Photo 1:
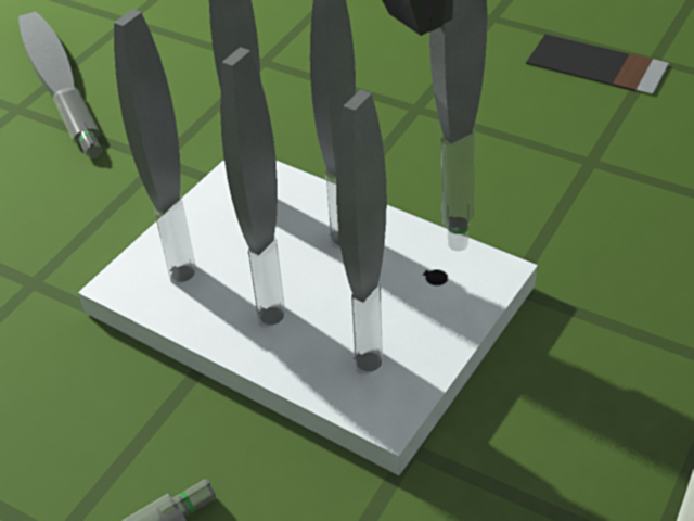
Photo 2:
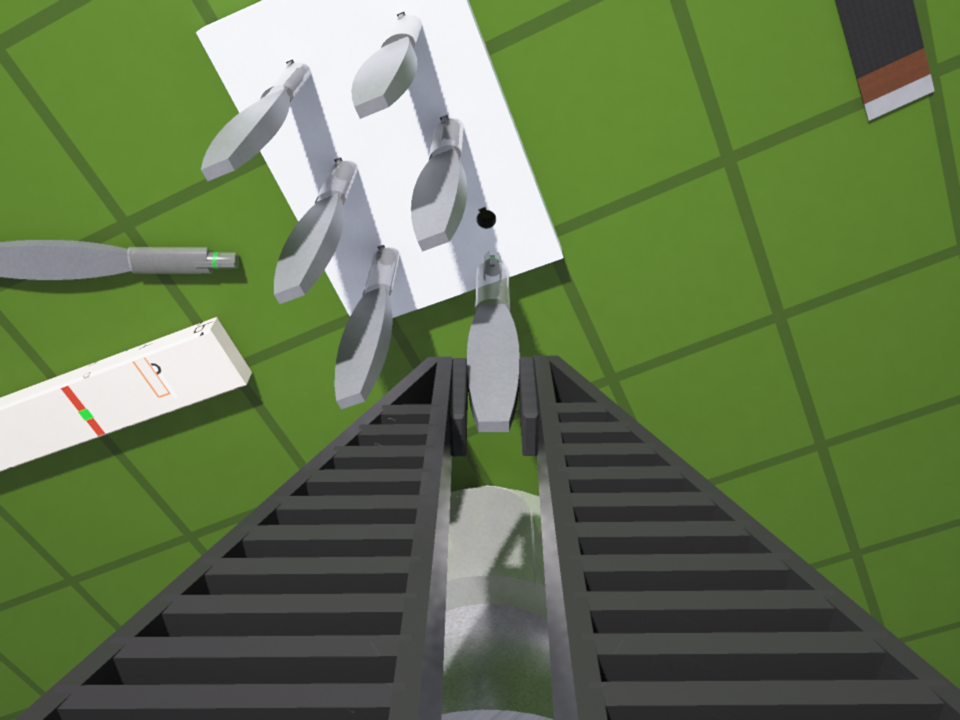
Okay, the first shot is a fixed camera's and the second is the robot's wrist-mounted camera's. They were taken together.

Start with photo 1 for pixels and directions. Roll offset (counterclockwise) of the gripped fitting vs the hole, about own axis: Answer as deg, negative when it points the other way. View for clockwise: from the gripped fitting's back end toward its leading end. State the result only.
-21

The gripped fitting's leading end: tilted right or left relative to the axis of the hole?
right

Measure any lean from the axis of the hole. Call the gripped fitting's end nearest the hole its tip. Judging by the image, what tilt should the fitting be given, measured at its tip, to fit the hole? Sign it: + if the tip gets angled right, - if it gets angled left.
-2°

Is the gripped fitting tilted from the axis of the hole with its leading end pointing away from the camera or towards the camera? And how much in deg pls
towards, 2 degrees

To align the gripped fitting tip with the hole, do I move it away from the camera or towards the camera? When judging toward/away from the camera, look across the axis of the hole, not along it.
away

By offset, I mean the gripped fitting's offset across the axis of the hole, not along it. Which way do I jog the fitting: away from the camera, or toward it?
away
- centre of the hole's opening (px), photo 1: (436, 277)
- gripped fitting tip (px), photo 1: (458, 244)
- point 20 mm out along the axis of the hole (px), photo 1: (438, 202)
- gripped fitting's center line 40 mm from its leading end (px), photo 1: (458, 64)
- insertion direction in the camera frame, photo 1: [0.04, 0.70, 0.71]
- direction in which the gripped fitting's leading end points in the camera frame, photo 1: [0.07, 0.73, 0.68]
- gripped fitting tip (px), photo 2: (492, 258)
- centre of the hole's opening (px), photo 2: (486, 219)
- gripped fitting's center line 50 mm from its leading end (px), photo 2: (493, 372)
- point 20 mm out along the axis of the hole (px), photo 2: (486, 256)
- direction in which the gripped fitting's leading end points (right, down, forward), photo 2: [0.01, -0.49, 0.87]
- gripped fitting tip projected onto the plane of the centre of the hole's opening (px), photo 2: (492, 237)
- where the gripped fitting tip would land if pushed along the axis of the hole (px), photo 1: (456, 287)

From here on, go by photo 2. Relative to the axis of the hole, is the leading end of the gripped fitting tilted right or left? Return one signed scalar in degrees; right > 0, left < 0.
0

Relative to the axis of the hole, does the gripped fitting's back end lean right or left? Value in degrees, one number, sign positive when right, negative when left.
0
